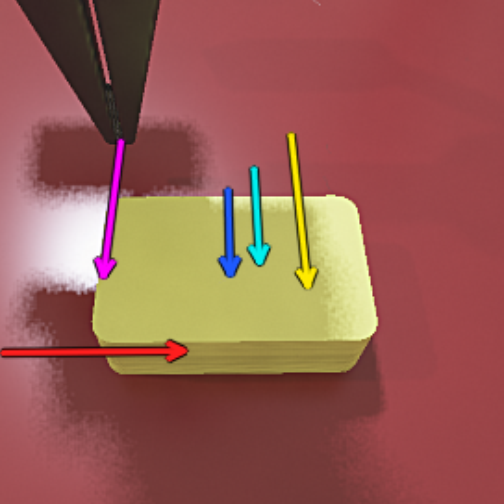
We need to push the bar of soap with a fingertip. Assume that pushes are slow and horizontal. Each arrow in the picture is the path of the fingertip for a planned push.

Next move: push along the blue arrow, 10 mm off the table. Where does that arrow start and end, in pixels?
From (228, 190) to (230, 273)

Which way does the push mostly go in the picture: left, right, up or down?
down

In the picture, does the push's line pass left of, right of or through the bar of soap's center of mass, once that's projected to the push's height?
Through it

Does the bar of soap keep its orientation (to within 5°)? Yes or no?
Yes
